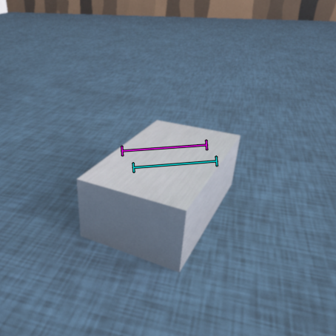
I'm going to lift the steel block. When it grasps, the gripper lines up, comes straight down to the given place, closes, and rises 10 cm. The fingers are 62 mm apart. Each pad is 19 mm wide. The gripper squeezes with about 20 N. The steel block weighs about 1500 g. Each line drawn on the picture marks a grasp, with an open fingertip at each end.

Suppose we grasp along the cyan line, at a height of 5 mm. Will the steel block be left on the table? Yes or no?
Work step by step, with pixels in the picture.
Open fingertips: (133, 167) and (216, 161)
Way in: clear.
The fingers overlap it by 30 mm from their tips.
They meet a corner or a slope.
That's too steep for friction to hold.
Answer: Yes
